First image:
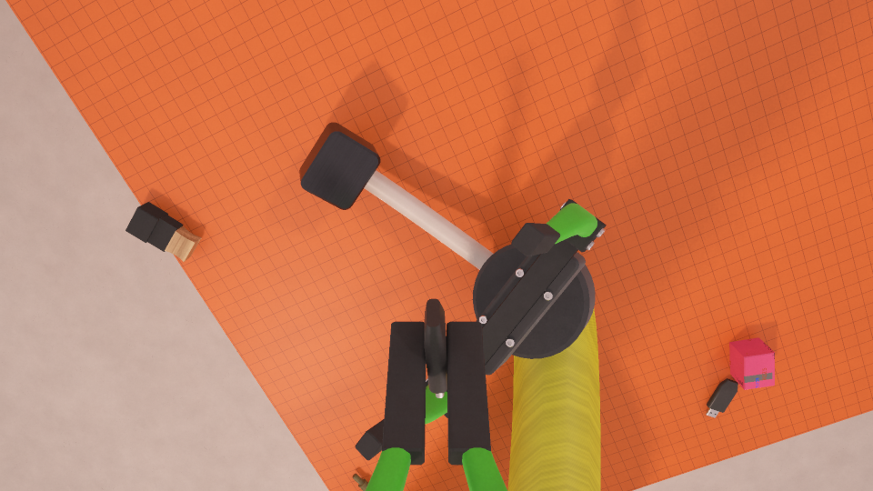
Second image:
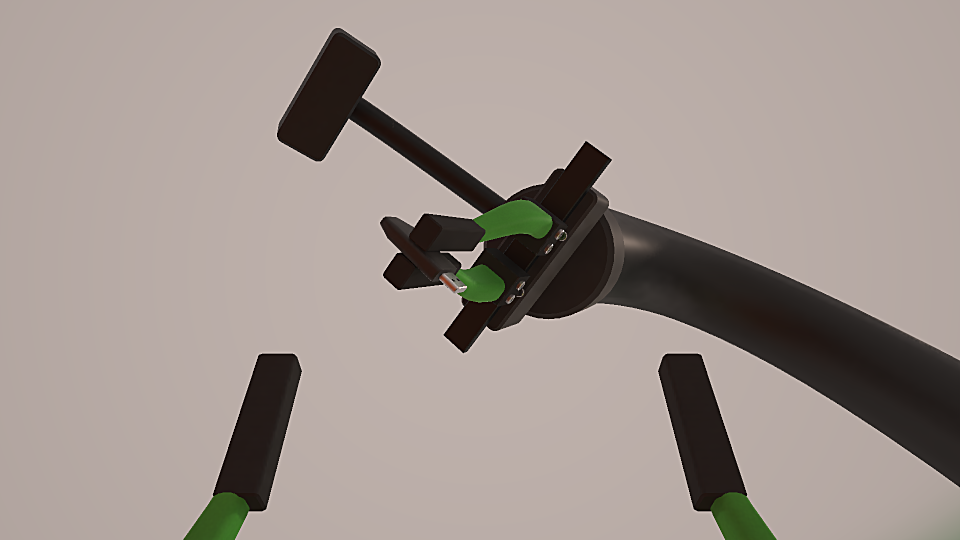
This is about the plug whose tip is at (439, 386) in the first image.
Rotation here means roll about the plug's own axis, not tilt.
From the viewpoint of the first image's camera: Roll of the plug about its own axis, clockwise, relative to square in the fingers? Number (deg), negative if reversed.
0

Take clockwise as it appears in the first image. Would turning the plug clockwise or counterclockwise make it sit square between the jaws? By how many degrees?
0°

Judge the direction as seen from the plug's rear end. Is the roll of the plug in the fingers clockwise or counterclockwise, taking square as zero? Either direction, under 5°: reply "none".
none

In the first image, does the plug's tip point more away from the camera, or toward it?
away
